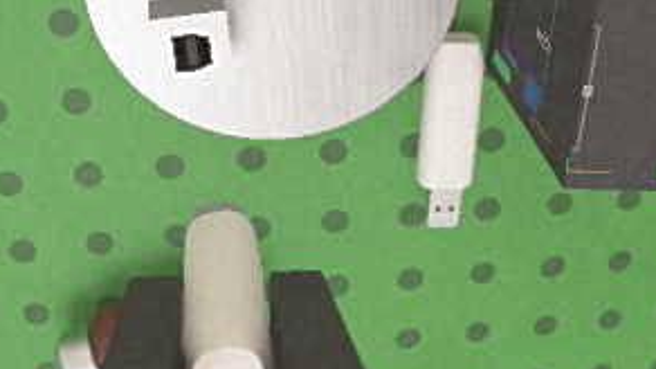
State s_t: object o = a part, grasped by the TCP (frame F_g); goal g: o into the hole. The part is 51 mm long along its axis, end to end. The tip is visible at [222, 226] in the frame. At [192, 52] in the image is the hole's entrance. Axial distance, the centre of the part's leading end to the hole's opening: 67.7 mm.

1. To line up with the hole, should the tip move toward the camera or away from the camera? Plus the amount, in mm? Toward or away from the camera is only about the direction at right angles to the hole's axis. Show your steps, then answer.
Tip at [222, 226], hole at [192, 52]
Gap along the axis ≈ 67.7 mm
Pushed straight in, it lands at [203, 55]
Its miss has a component of 3.8 px away from the camera
Scale that way ≈ 4.43 px/mm
Offset = 3.8 / 4.43 = 0.9 mm
Final answer: 0.9 mm toward
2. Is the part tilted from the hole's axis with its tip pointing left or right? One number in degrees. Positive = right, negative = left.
1
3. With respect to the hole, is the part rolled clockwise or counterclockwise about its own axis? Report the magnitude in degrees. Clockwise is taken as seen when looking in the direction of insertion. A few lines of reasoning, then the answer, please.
Across its tip, its midline runs from [198, 230] to [245, 222]
Matched to the hole, that would run from [198, 228] to [245, 223]
So it's rolled about 3° counterclockwise
Final answer: 3° counterclockwise
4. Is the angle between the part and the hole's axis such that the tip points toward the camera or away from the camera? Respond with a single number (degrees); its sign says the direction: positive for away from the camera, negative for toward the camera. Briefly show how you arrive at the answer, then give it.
If it were straight, the part would be seen about 32° from end-on
It's seen about 21° from end-on
Its back end leans 32 - 21 = 11° toward the camera, so its tip points away from the camera
Final answer: 11
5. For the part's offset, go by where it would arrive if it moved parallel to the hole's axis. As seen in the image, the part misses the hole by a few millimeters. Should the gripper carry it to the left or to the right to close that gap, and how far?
To the left, 2.3 mm
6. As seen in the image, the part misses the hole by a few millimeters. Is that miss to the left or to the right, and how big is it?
To the right, 2.3 mm
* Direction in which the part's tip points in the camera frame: [0.02, -0.46, 0.89]
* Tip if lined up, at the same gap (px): [206, 222]
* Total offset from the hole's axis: 2.4 mm
